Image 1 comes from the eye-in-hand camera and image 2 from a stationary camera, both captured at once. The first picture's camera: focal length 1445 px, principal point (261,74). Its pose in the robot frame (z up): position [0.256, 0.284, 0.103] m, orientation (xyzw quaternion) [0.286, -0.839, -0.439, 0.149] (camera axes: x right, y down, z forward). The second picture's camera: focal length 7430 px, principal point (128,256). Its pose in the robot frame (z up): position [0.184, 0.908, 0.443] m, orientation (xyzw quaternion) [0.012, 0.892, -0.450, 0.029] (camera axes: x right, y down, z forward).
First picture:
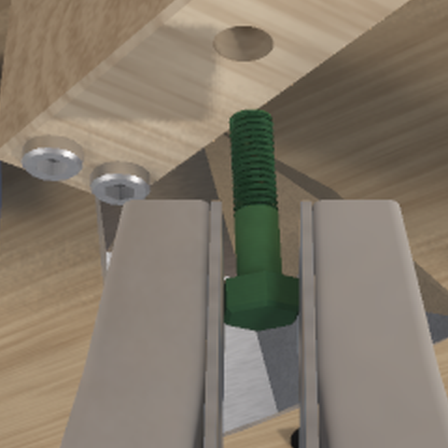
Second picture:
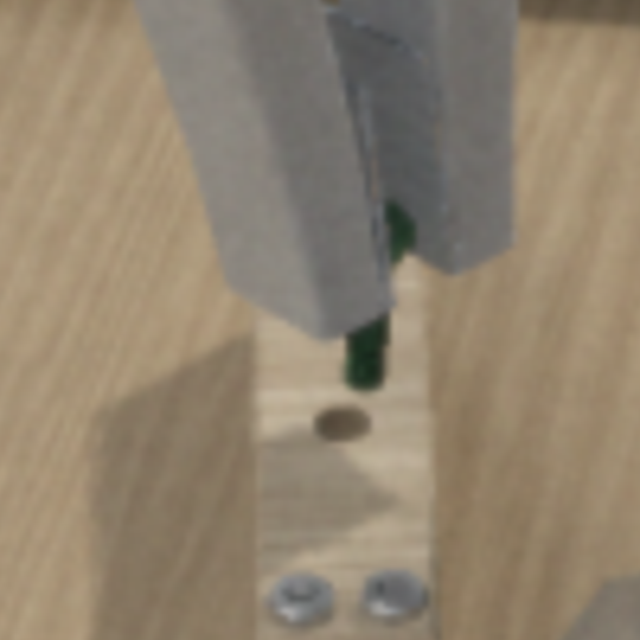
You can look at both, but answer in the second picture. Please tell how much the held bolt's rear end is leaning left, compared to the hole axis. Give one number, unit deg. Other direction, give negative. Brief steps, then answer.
Tip at (363,380)
10 mm back along its center line: (370,295)
If it were straight, that would be at (359,292)
The difference has a component of 11.6 px right
At about 11.08 px/mm, that's 11.6 / 11.08 = 1.0 mm
Its rear end leans asin(1.0 / 10) = 6° that way, so its tip points left
=> -6

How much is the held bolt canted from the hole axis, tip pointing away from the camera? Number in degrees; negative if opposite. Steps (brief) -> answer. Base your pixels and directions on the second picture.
Tip at (363,380)
10 mm back along its center line: (370,295)
If it were straight, that would be at (359,292)
The difference has a component of 3.2 px towards the camera
At about 6.63 px/mm, that's 3.2 / 6.63 = 0.5 mm
Its rear end leans asin(0.5 / 10) = 3° that way, so its tip points away from the camera
=> 3

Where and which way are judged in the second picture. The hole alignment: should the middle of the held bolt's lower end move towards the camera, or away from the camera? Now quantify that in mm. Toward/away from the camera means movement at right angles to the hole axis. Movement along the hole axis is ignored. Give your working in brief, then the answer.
The second picture: tip at (363,380), hole at (342,424)
The first picture: tip at (250,118), hole at (243,44)
Let g be the gap along the axis, d the offset away from the second picture's camera, and s the offset to the right in the second picture
s ≈ 2.2 mm
In the second picture it looks 3.9 mm out along the axis: 0.79 g + 0.61 d = 3.9
In the first picture it looks 6.6 mm out along the axis: 0.81 g - 0.48 d + 0.35 s = 6.6
Solving: g = 6.2 mm, d = -1.7 mm
=> 1.7 mm away

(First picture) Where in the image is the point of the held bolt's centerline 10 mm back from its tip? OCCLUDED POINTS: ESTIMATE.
(256,221)

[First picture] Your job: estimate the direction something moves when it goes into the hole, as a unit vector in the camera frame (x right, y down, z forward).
[0.00, -0.82, 0.57]

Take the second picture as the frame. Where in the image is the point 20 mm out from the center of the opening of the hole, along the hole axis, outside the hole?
(332,249)

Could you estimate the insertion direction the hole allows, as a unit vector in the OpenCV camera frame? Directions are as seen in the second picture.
[0.06, 0.80, 0.59]

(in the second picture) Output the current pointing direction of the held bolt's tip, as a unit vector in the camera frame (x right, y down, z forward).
[-0.04, 0.78, 0.63]

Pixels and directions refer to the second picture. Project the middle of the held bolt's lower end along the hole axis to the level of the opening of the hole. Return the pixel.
(366,434)

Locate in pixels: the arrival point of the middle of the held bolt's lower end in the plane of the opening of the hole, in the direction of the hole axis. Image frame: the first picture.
(251,61)
